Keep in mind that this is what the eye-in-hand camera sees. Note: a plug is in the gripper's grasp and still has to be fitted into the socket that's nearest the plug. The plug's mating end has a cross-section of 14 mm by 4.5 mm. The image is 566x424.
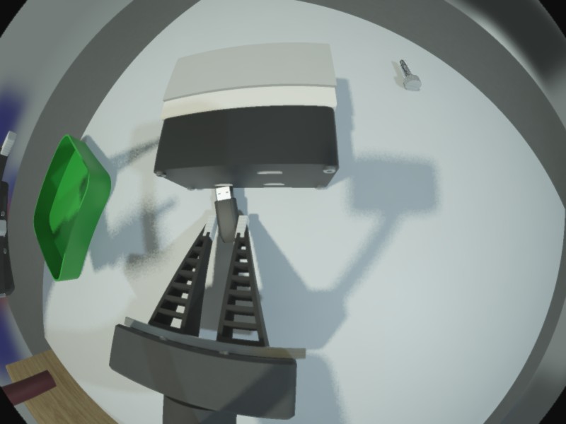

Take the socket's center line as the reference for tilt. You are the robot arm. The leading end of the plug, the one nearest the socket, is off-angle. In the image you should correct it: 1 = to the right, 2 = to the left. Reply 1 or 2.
1
